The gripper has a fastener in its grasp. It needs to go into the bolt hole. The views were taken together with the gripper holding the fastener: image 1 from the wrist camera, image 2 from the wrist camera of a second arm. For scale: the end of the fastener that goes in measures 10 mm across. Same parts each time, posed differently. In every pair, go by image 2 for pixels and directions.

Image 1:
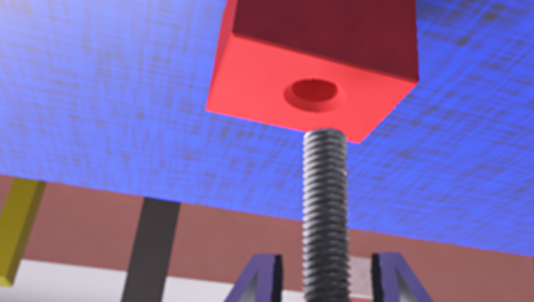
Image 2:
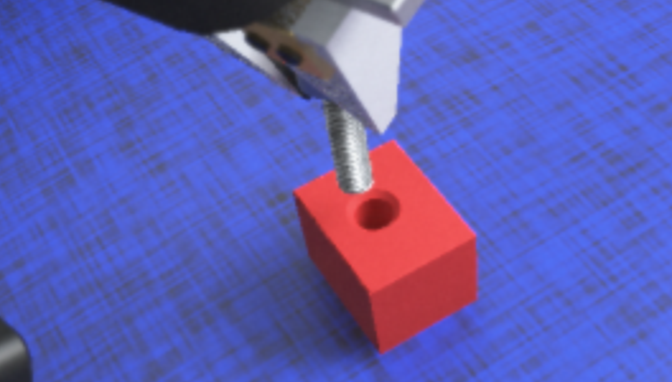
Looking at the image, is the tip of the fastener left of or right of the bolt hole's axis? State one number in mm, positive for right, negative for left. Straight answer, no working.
-3.6
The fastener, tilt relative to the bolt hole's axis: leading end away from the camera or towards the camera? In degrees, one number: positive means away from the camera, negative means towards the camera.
-4
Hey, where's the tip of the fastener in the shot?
(355, 182)
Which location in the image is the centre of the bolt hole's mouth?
(373, 209)

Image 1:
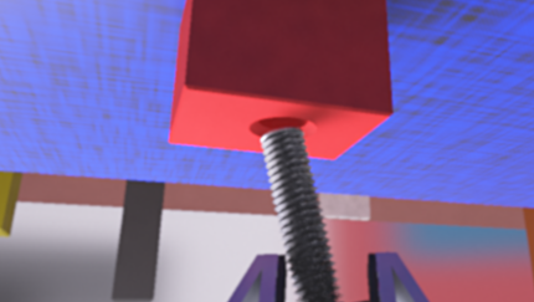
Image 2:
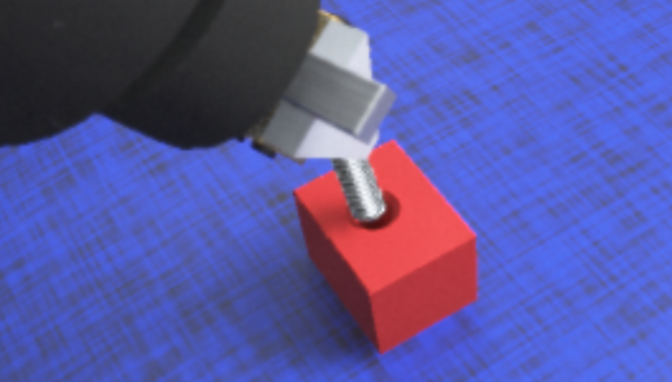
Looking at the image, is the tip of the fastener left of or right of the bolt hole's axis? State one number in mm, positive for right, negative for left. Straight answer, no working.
-1.3
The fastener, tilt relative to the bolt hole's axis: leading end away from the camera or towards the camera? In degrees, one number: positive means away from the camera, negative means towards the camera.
-9
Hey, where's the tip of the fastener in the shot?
(368, 209)
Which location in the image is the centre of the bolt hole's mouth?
(373, 209)

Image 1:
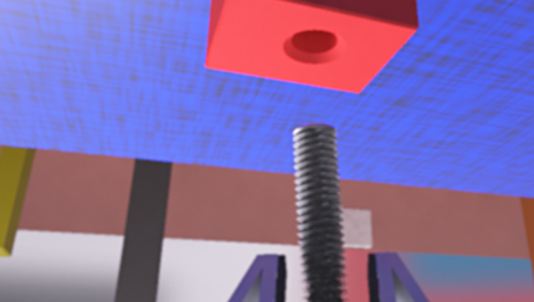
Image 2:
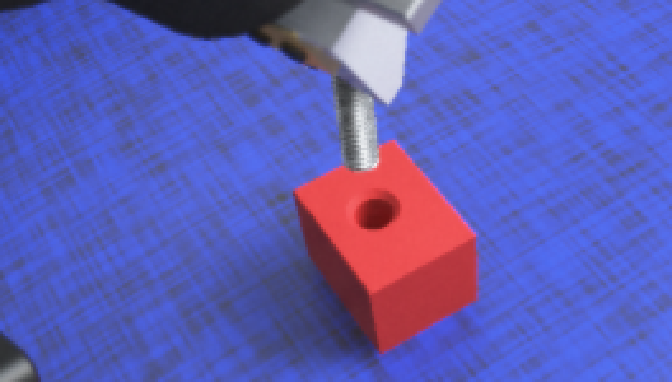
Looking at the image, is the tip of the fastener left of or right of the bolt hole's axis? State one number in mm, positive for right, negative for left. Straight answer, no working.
-1.3
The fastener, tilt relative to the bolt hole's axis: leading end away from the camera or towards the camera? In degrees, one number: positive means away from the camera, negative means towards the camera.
-6
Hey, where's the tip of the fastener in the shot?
(361, 160)
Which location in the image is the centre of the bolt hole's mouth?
(373, 209)
